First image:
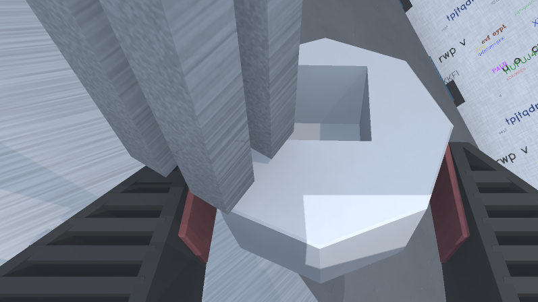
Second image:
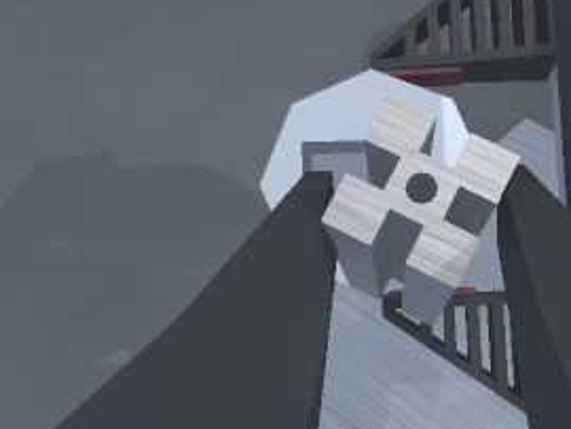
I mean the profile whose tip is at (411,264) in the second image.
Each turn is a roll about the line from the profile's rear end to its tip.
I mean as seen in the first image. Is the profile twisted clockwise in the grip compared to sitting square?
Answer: Yes
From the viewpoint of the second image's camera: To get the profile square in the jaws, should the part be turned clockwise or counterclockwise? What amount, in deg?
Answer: Counterclockwise, 28°
